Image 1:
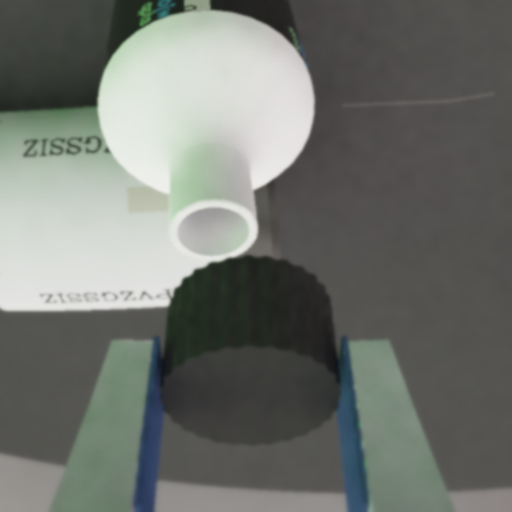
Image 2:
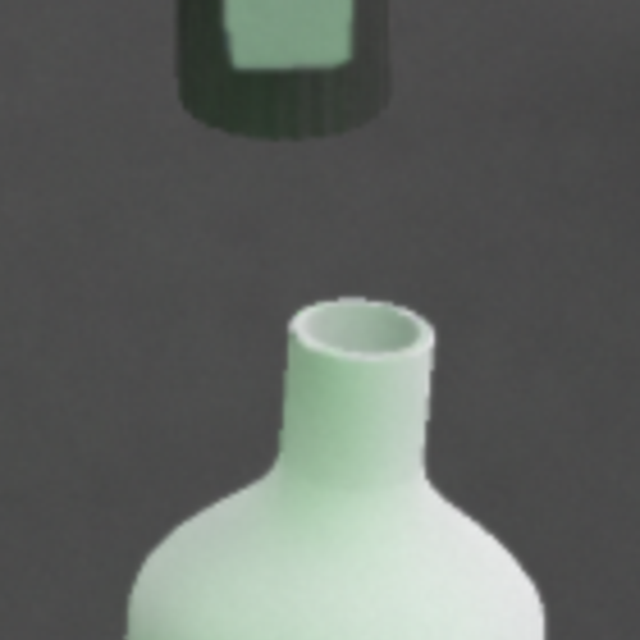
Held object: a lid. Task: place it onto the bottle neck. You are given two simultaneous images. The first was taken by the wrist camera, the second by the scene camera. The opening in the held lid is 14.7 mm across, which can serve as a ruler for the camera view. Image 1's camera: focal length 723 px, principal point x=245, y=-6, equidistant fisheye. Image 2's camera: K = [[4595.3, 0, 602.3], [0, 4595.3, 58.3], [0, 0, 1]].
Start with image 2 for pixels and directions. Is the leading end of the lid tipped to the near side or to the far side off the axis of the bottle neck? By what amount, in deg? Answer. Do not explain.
far side, 5°
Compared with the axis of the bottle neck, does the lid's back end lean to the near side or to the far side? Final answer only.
near side
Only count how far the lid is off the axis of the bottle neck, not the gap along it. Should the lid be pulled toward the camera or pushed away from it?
pulled
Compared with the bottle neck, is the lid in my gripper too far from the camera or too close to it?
It's too far from the camera.
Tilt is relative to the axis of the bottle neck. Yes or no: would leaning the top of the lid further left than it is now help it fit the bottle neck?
no
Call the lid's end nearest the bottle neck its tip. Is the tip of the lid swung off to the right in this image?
Yes.
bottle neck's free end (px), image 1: x=213, y=232
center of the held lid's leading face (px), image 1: x=250, y=311
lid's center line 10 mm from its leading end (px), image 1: x=250, y=373
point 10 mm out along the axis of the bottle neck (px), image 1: x=216, y=280
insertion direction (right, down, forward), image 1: [-0.08, -0.46, 0.88]
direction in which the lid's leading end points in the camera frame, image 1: [0.00, -0.39, 0.92]
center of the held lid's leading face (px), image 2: x=284, y=92
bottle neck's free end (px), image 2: x=362, y=328
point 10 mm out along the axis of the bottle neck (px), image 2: x=370, y=234
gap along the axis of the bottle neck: 23.0 mm
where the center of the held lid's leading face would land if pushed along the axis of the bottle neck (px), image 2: x=268, y=310
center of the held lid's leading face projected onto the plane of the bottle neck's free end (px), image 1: x=237, y=191
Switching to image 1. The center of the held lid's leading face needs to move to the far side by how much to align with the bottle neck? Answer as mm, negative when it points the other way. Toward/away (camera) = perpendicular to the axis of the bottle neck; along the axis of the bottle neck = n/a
8.6
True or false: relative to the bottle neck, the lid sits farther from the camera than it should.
False
